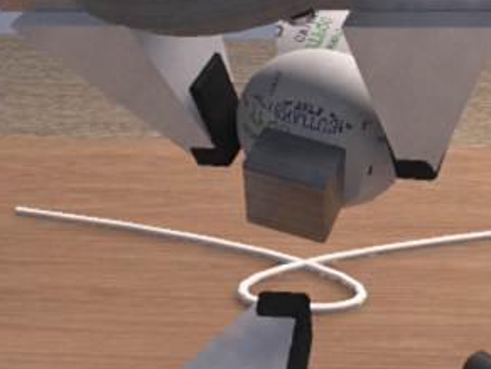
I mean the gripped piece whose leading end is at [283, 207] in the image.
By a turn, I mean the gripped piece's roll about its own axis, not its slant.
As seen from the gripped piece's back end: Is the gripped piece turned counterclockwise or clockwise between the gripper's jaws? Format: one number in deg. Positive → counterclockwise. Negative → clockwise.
16

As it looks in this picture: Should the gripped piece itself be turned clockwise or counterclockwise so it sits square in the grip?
Counterclockwise

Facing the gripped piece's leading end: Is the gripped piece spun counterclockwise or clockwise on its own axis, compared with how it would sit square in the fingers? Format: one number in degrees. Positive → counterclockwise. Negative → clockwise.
-16
